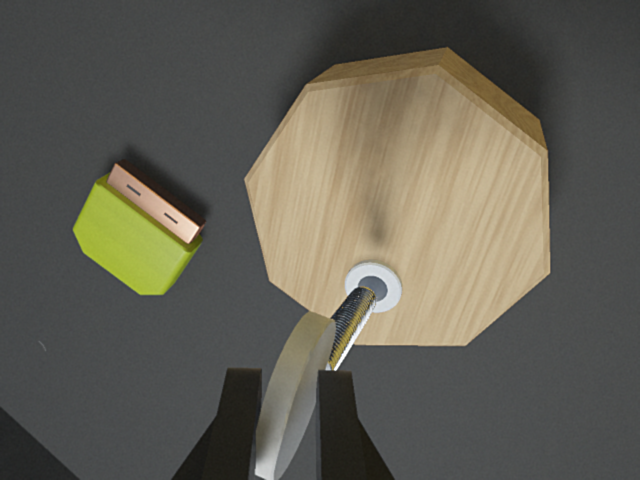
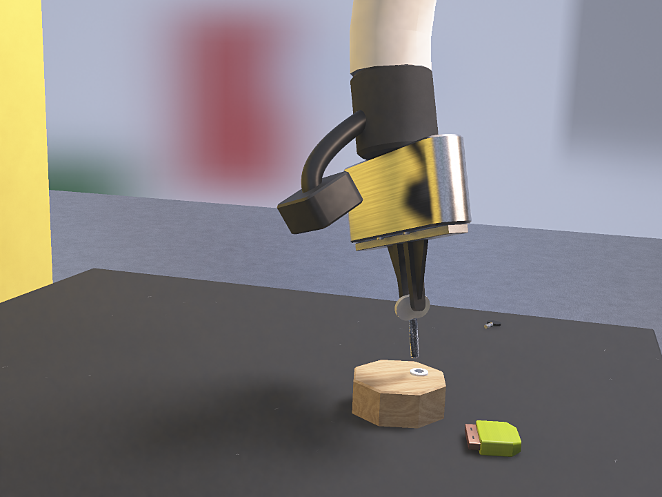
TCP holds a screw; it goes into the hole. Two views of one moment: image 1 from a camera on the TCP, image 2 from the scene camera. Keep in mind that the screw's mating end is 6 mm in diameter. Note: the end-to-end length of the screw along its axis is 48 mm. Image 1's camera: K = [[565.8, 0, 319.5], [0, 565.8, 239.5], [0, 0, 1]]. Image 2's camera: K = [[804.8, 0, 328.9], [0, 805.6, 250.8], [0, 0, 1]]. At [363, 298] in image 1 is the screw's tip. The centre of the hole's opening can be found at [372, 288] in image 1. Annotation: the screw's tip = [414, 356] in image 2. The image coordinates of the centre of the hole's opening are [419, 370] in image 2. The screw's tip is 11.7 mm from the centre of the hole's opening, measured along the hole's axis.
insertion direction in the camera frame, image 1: [0.27, -0.43, 0.86]
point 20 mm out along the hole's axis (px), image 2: [420, 344]
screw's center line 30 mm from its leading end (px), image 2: [412, 317]
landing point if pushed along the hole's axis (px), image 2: [413, 371]
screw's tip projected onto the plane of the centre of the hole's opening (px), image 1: [373, 271]

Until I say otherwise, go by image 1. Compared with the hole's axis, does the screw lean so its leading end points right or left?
right

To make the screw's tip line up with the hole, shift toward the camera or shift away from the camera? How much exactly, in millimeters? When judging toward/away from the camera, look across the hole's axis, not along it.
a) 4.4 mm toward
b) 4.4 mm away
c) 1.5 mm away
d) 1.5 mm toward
b

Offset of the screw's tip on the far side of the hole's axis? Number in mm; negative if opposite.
-4.4

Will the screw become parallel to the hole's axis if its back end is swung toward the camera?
no

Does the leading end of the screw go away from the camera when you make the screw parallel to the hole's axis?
no

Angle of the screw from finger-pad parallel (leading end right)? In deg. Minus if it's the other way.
+21

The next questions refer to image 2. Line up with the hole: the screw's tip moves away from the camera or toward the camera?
away

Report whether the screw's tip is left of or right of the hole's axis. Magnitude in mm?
left, 3.6 mm

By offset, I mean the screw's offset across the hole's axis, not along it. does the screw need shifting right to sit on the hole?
yes
